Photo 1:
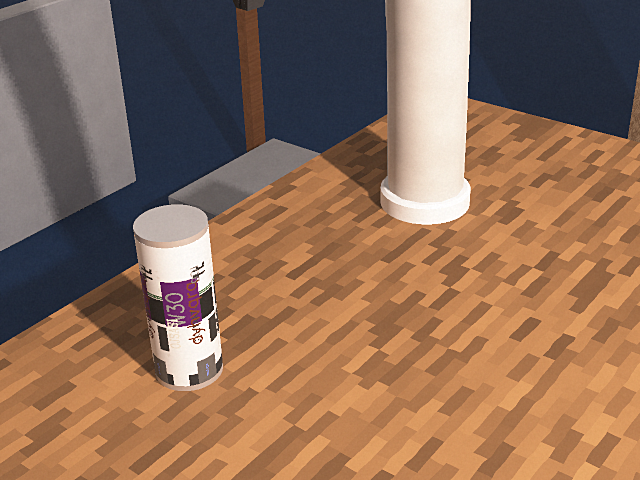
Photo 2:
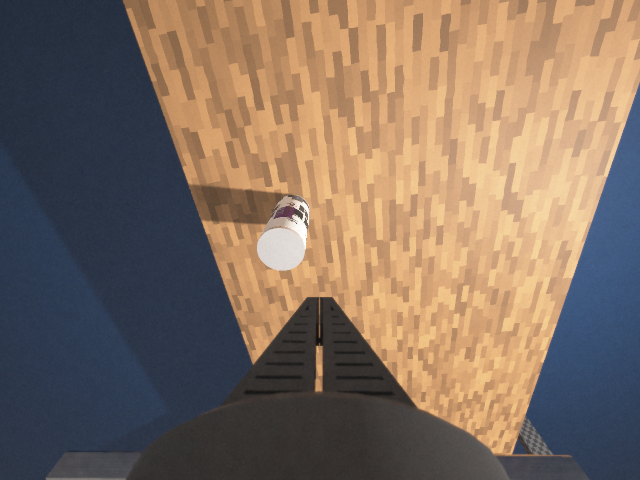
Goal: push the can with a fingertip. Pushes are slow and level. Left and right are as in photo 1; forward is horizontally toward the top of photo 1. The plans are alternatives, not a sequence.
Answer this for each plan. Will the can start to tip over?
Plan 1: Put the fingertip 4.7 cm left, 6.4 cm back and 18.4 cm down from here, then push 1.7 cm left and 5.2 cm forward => Yes.
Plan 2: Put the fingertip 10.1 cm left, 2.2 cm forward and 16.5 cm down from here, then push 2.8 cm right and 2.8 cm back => Yes.
